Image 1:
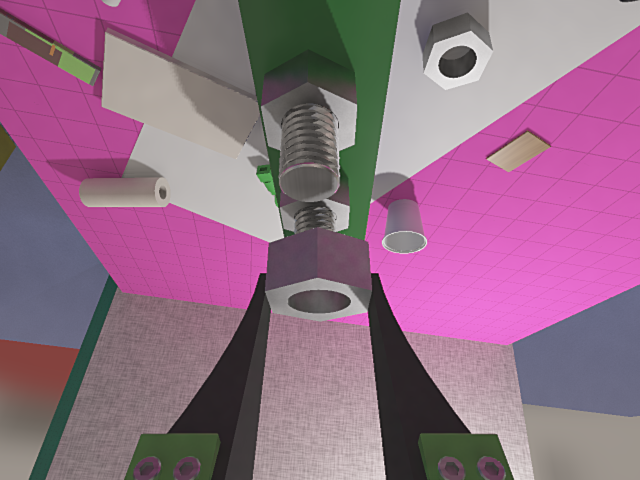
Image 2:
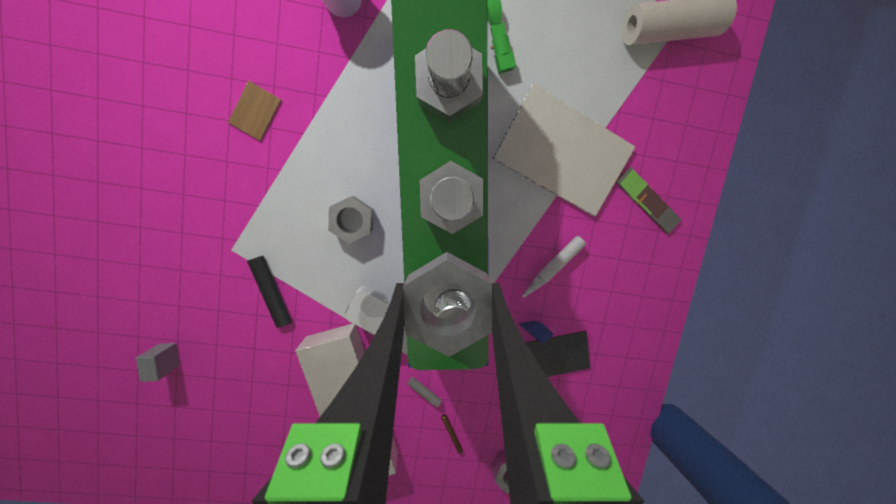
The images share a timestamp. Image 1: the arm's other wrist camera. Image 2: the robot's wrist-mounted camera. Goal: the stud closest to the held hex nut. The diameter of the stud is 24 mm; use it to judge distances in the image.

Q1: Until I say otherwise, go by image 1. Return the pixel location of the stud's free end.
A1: (309, 185)
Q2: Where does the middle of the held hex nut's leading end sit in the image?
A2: (319, 255)
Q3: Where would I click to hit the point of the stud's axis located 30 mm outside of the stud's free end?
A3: (308, 254)
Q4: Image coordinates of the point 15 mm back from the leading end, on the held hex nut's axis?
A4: (319, 289)
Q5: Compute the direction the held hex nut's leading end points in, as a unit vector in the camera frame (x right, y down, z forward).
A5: [0.00, -0.86, 0.51]
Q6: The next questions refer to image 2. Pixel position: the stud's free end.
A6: (454, 325)
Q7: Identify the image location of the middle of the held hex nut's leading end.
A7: (448, 295)
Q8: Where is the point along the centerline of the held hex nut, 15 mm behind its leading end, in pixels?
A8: (448, 305)
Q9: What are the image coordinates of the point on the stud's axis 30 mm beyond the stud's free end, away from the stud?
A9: (456, 349)
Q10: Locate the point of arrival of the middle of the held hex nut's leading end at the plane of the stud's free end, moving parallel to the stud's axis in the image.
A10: (448, 285)
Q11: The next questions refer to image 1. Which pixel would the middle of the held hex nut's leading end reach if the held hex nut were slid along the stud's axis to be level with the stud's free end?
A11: (319, 218)
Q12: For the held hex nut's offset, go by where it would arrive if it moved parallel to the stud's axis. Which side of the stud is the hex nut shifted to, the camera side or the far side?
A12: The far side, 22.9 mm.
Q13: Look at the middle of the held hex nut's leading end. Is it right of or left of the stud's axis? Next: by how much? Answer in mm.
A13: right, 4.1 mm
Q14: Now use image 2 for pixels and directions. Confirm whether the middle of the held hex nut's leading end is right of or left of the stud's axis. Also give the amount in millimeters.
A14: left, 3.1 mm
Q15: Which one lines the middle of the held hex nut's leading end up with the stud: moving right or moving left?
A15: right
